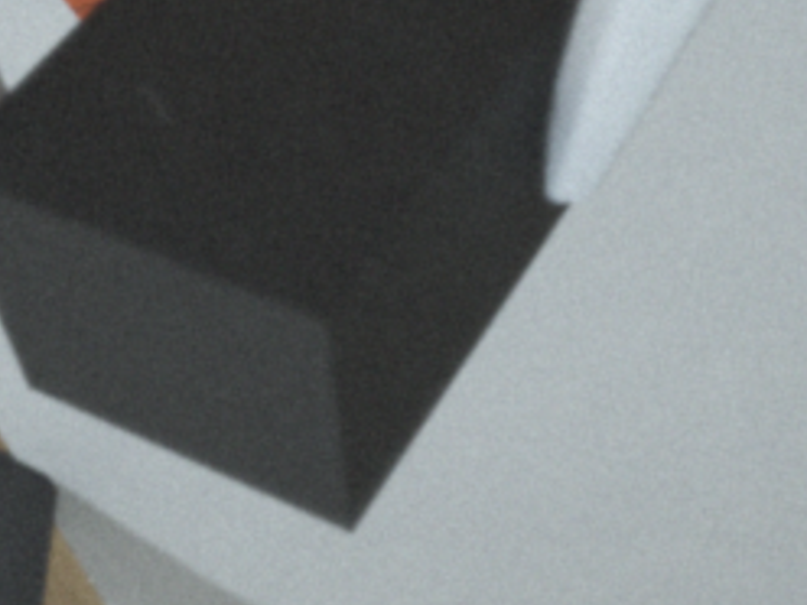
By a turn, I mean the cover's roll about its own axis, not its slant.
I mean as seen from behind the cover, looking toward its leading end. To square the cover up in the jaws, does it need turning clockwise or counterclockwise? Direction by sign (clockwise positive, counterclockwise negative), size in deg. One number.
-30.4

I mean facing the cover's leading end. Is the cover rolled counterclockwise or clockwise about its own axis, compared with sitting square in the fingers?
counterclockwise

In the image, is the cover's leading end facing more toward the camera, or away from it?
away

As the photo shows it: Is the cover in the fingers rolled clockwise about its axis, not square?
yes
